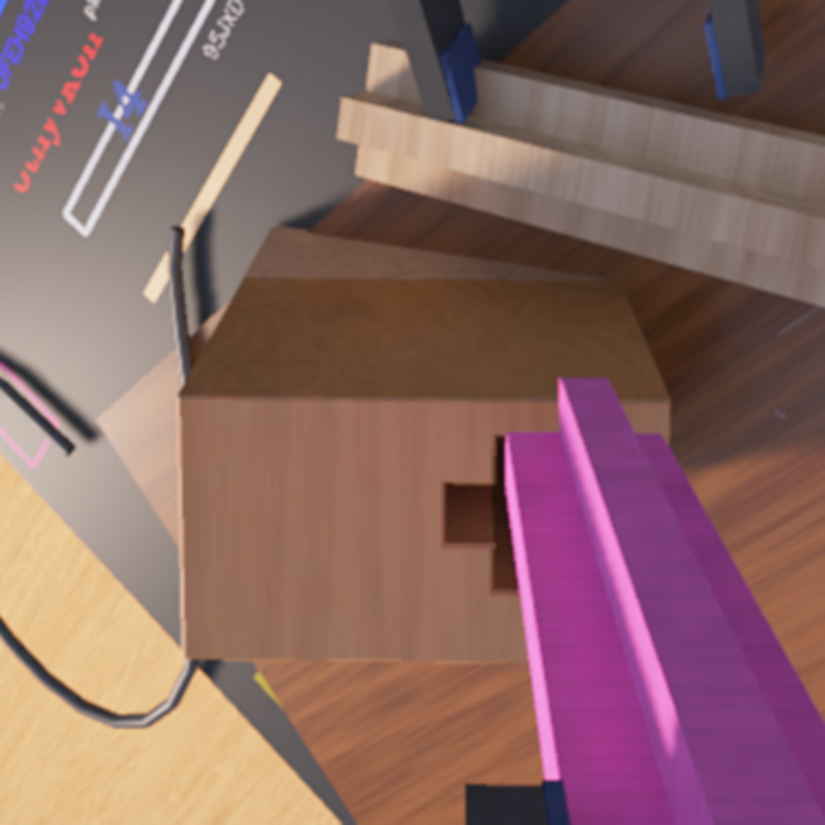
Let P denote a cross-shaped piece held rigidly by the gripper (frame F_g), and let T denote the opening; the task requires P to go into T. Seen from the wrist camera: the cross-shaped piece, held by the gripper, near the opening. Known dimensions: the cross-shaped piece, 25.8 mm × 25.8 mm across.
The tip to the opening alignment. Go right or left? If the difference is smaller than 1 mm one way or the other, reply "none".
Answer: Left
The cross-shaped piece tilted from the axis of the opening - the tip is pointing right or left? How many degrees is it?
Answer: Left, 2°
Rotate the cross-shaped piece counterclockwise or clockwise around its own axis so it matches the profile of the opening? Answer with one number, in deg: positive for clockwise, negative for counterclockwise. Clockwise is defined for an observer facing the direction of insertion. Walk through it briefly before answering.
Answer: Across its tip, its midline runs from (512, 453) to (652, 454)
Matched to the opening, that would run from (512, 453) to (652, 454)
So it's rolled about 0°
So: 0
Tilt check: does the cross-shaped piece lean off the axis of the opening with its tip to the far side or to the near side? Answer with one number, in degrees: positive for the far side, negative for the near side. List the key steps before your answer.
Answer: If it were straight, the cross-shaped piece would be seen about 28° from end-on
It's seen about 20° from end-on
Its rear end leans 28 - 20 = 8° to the near side, so its tip points to the far side
So: 8
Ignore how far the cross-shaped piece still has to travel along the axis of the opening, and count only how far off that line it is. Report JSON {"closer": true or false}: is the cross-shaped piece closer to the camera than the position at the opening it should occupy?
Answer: {"closer": true}
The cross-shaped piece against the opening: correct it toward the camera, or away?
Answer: away
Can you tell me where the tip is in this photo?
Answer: (582, 454)
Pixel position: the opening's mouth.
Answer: (526, 515)
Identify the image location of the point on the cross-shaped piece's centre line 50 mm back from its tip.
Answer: (630, 596)
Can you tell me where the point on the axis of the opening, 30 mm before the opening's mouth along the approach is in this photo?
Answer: (538, 622)
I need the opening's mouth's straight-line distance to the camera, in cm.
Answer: 22.0 cm
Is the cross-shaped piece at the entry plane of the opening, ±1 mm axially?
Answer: No
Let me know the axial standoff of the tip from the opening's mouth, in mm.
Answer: 10.9 mm
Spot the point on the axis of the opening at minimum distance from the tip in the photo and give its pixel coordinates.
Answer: (530, 550)
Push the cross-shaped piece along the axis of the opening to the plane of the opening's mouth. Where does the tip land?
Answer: (576, 424)
